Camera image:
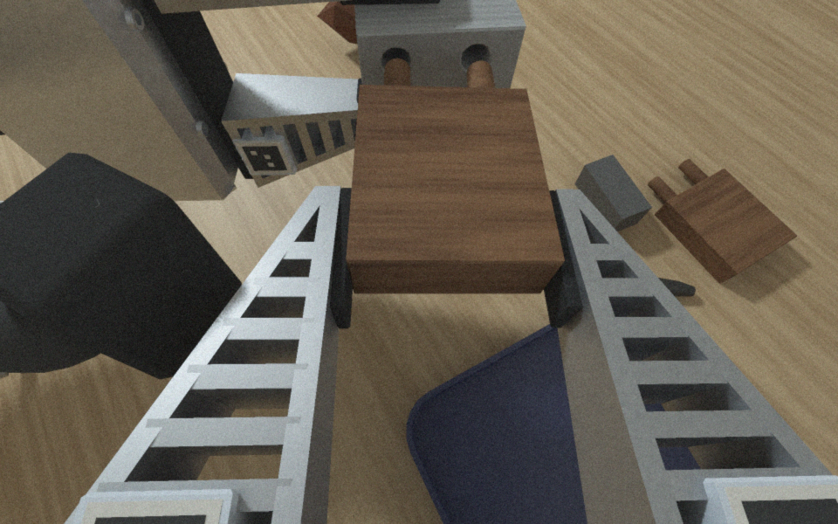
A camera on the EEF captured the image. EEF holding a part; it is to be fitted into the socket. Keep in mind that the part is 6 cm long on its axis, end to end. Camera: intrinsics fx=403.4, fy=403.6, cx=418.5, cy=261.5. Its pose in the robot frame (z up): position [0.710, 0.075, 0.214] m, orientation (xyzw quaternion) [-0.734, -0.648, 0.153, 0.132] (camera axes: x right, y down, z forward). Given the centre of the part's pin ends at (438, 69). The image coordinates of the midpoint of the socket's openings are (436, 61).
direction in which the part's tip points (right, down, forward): [-0.02, -0.88, 0.48]
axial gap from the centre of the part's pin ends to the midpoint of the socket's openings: 3.8 mm
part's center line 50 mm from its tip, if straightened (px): (471, 232)

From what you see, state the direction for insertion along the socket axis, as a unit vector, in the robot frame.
[-1.00, 0.00, -0.09]

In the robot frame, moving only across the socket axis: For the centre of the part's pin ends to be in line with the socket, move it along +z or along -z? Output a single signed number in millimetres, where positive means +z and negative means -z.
-0.1

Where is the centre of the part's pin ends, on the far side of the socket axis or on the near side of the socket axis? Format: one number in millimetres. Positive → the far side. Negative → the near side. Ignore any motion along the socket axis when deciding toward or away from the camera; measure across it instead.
-0.1

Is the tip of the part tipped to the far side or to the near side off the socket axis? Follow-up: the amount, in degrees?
far side, 1.1°

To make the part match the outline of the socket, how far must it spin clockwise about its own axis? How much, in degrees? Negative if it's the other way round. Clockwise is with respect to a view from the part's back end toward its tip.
-1.2

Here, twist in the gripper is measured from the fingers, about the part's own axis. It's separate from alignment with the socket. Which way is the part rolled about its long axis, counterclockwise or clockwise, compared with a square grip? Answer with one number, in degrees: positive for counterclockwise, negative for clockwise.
0.0

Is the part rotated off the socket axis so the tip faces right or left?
right

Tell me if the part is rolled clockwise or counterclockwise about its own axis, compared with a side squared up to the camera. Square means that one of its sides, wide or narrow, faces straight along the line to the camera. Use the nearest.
clockwise
